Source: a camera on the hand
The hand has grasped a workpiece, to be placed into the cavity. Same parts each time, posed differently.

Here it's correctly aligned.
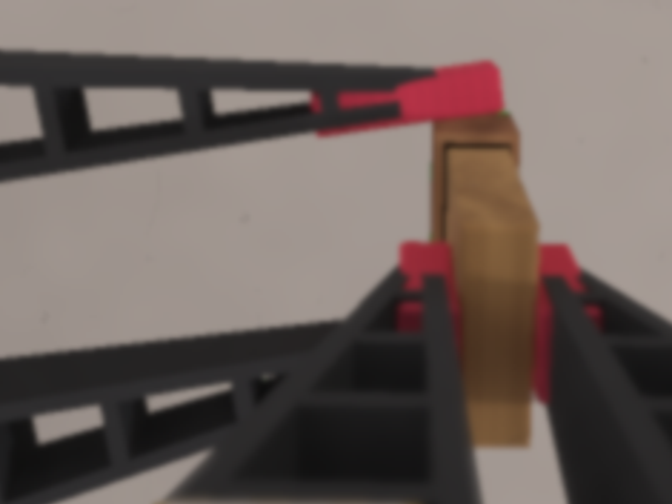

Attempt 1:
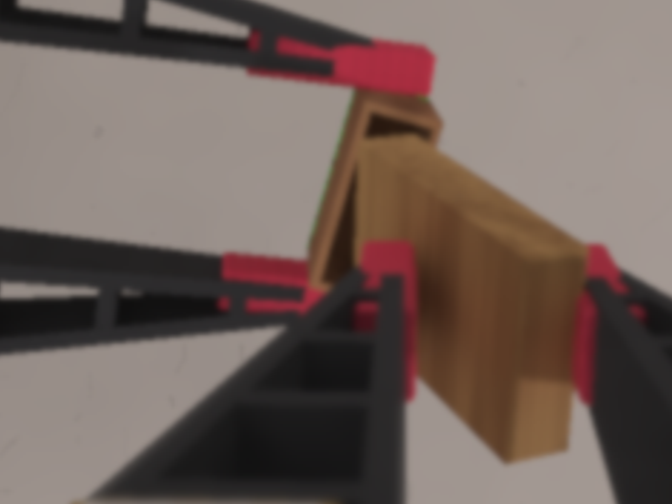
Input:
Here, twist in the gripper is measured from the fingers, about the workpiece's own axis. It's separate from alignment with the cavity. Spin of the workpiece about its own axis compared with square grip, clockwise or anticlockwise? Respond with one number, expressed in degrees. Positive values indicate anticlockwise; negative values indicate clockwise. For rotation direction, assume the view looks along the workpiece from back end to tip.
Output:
-2
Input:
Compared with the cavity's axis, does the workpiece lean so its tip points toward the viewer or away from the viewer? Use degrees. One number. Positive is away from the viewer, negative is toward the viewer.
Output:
-12
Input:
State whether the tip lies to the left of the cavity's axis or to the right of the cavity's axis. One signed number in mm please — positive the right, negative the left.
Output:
0.1
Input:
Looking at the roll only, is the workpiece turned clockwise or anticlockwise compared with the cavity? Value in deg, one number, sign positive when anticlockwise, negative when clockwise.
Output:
16
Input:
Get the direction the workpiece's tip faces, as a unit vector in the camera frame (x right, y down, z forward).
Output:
[-0.42, -0.35, 0.84]

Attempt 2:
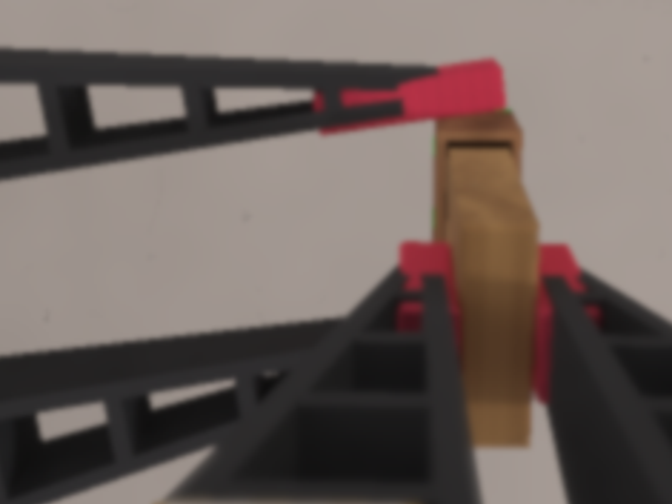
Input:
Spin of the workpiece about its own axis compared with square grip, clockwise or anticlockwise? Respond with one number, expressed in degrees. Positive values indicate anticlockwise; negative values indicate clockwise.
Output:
0
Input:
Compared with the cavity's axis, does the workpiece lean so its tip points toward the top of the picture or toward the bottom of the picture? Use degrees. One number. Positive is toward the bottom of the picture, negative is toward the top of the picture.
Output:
0
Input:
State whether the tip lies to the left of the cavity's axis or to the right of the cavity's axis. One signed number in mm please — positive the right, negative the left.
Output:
-0.4
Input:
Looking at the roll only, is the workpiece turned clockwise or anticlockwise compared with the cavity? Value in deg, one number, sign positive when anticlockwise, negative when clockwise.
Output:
0
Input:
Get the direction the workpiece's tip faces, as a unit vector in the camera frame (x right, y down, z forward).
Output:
[0.02, -0.25, 0.97]

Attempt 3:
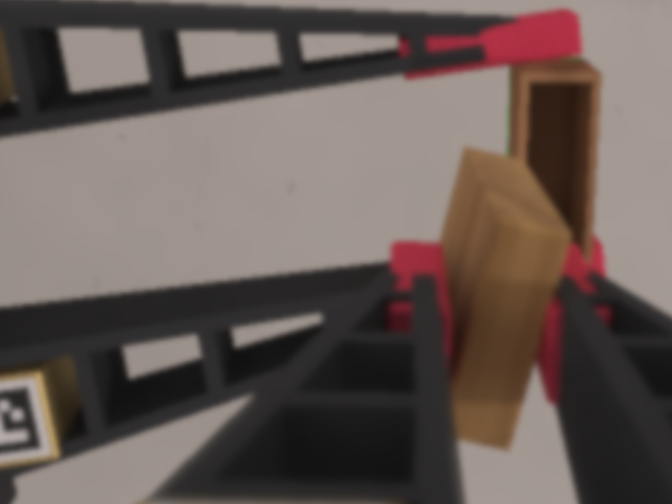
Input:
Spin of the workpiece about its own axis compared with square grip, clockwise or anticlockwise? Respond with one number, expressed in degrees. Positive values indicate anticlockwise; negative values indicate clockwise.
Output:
-13
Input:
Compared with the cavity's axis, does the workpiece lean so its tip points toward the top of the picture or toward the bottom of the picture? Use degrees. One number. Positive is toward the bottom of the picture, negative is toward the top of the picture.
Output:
0
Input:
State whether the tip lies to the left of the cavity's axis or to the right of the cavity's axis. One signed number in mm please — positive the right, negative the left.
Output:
-15.6
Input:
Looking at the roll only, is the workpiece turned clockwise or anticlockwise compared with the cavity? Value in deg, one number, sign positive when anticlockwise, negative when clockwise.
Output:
-13
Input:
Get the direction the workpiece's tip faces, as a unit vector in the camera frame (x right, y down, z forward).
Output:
[-0.01, -0.24, 0.97]

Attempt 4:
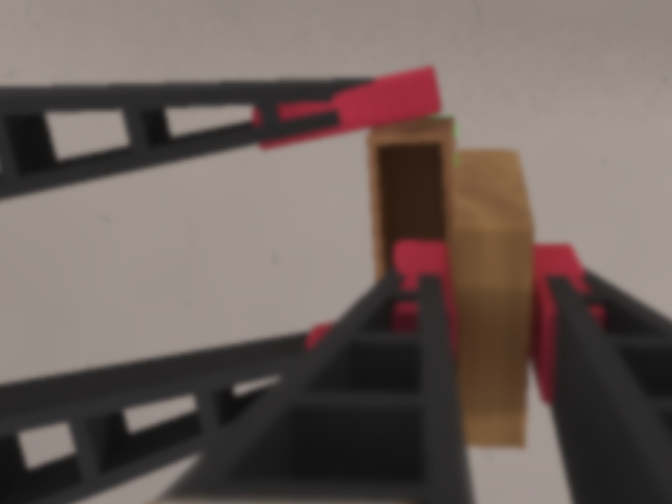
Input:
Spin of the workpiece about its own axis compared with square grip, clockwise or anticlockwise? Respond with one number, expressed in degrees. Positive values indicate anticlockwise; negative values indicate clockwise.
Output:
0
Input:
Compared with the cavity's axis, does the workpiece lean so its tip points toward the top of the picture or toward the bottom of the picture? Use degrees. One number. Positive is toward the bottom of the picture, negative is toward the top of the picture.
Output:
-3
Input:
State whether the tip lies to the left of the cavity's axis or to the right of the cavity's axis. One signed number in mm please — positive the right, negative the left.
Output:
11.7
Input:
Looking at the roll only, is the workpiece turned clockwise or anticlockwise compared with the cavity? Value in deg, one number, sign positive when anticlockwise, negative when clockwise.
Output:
-4
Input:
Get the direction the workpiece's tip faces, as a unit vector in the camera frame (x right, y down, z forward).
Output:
[0.07, -0.25, 0.97]

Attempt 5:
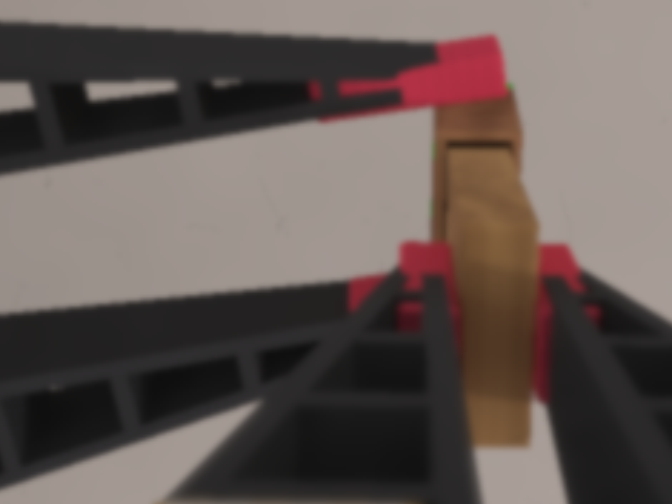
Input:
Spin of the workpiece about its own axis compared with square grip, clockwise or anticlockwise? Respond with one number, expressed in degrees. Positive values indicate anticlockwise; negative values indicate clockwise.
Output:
0
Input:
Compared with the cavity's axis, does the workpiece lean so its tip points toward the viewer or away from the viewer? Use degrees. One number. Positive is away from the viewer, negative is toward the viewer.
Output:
11
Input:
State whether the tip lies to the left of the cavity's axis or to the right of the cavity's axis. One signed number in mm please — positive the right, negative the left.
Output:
-0.3
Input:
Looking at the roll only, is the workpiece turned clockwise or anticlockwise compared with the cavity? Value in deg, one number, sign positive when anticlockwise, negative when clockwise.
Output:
0
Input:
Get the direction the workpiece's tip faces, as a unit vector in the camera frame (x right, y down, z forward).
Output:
[0.02, -0.25, 0.97]

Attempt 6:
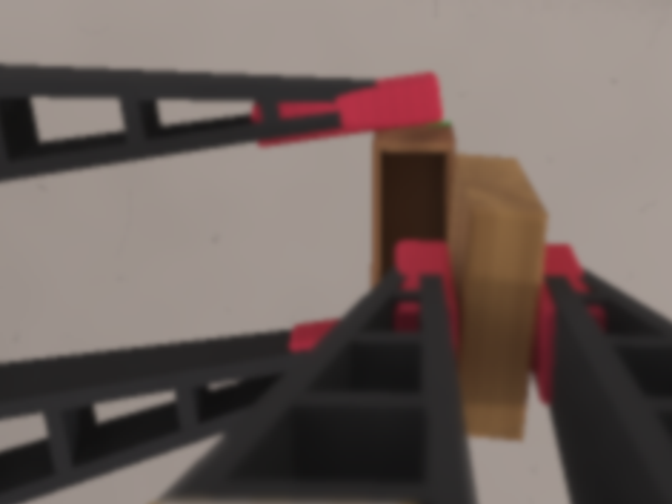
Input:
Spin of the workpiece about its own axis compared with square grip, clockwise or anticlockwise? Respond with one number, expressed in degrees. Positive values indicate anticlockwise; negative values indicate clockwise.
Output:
-4
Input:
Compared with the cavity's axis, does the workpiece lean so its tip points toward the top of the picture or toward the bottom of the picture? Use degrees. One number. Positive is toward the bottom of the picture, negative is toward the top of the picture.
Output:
2
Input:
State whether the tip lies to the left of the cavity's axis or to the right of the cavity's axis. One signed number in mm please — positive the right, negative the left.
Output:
10.3
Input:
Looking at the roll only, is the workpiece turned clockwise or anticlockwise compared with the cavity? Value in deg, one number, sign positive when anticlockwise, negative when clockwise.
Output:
-4
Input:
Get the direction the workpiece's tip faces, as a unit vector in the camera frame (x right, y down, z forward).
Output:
[0.03, -0.20, 0.98]

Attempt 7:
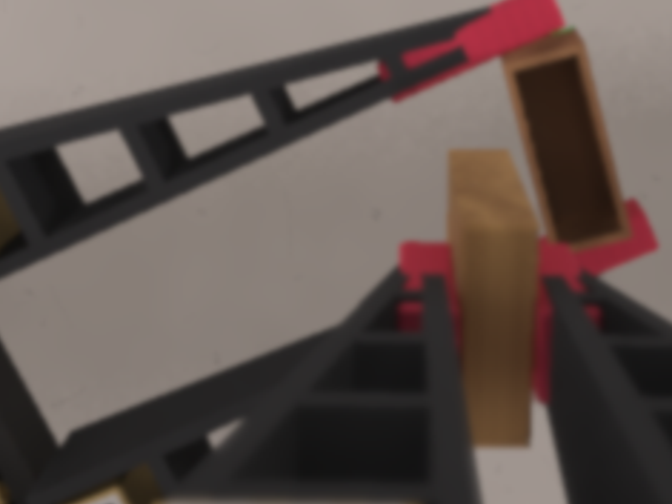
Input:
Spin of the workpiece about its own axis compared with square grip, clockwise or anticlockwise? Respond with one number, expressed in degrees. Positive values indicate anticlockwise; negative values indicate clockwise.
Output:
0
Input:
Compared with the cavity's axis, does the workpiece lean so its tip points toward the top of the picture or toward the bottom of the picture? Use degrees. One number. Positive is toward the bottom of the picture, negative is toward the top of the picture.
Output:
1
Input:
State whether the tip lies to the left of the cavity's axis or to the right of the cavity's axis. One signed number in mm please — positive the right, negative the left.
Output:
-14.7
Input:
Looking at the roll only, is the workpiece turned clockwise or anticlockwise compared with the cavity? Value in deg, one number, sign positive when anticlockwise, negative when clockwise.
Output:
-17
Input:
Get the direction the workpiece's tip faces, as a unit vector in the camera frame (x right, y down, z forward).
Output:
[0.02, -0.25, 0.97]
